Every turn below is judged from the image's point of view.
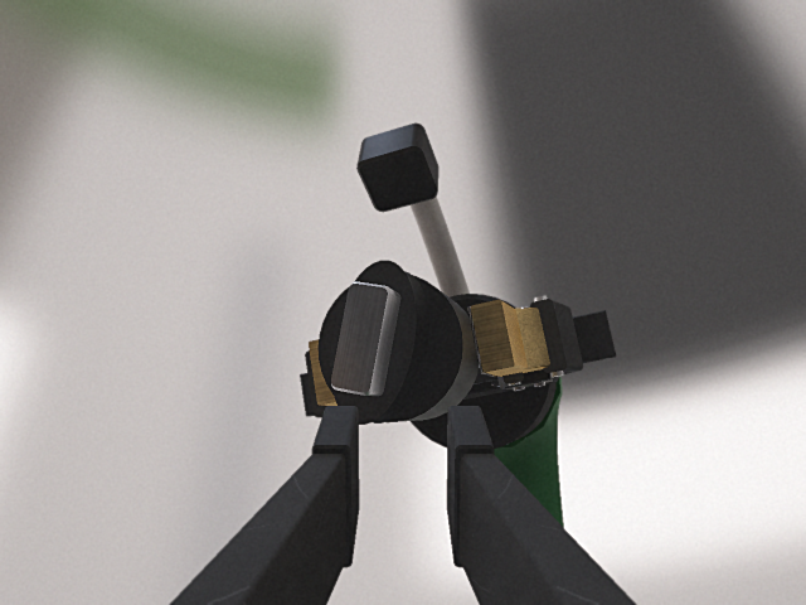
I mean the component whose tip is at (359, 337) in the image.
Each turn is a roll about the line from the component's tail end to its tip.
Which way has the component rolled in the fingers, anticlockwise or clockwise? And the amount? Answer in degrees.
clockwise, 21°
